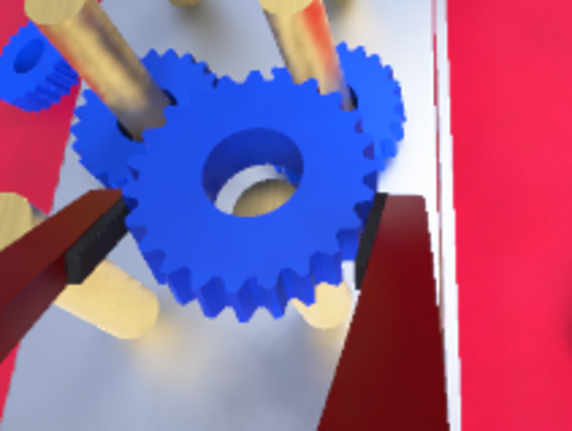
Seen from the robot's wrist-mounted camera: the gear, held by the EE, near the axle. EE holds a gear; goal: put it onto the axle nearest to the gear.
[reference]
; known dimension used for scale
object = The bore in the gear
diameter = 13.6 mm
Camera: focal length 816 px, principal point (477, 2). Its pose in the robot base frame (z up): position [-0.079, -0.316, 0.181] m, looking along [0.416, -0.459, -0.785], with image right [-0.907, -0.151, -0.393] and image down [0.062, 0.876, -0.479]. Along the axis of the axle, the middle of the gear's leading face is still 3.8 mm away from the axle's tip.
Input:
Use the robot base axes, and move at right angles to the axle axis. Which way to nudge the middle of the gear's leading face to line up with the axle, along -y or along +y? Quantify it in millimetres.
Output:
0 mm

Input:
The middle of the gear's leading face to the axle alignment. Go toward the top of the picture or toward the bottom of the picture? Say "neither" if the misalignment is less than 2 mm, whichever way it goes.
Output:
neither

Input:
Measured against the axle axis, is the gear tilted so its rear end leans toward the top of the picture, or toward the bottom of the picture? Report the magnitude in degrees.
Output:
8 degrees up

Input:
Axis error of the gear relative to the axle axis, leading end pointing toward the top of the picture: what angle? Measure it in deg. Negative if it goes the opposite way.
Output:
-8

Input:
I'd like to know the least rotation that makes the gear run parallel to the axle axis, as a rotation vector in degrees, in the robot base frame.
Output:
[-8, 3, -3]

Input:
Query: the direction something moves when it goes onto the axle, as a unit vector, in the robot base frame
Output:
[0.39, 0.09, -0.92]

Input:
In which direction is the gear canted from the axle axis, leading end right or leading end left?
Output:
left

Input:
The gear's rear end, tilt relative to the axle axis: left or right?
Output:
right

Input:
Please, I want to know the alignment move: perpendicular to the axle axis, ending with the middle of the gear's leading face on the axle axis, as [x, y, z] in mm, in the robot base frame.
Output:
[0.1, -0.2, 0.0]

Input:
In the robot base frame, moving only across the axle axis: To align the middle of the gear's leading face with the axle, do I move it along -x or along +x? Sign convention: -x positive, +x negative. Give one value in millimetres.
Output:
0
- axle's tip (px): (267, 212)
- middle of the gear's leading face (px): (262, 205)
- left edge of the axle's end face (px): (232, 212)
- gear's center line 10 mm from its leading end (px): (253, 172)
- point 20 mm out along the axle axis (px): (234, 163)
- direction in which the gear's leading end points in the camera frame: [-0.08, 0.65, 0.76]
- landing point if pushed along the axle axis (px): (267, 214)
